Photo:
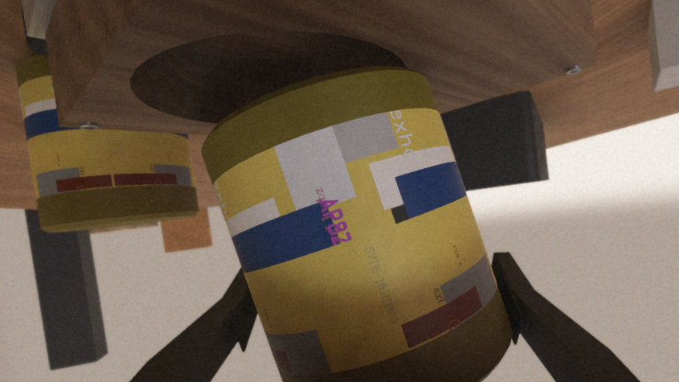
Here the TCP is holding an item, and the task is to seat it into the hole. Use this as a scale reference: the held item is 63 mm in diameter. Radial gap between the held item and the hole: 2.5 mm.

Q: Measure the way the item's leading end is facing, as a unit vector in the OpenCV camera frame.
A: [-0.33, -0.95, -0.02]
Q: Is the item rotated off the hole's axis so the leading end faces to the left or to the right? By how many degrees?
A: Left, 11°
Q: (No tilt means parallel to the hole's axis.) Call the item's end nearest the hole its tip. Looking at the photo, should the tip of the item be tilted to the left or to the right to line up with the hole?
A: To the right.
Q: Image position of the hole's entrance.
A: (282, 93)
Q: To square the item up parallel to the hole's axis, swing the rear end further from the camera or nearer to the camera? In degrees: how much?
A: Further, 2°
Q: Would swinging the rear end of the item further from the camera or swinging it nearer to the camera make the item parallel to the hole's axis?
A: Further
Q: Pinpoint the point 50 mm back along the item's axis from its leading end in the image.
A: (377, 288)
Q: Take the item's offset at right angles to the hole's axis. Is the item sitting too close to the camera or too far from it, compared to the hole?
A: Too far
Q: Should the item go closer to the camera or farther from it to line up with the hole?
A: Closer
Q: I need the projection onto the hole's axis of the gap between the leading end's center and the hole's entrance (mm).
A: 7 mm
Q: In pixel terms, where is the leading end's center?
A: (318, 119)
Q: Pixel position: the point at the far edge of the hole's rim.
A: (290, 123)
